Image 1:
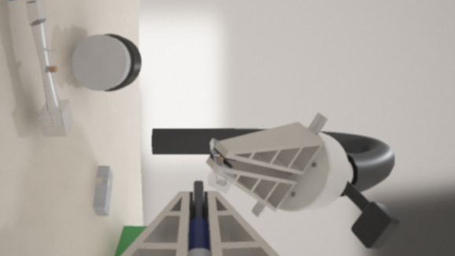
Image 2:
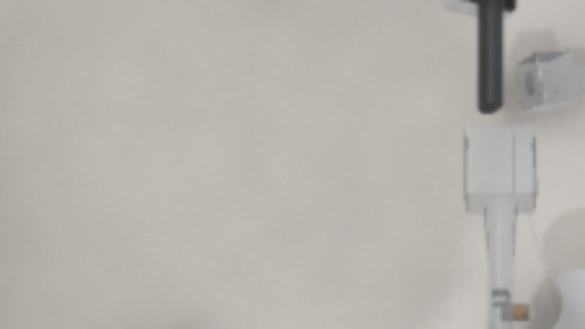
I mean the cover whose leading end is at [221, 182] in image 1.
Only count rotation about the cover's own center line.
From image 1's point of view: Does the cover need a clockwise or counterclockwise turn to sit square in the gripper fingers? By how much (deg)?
0 degrees

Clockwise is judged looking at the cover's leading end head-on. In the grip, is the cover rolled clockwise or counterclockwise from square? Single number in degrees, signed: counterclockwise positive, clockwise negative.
0
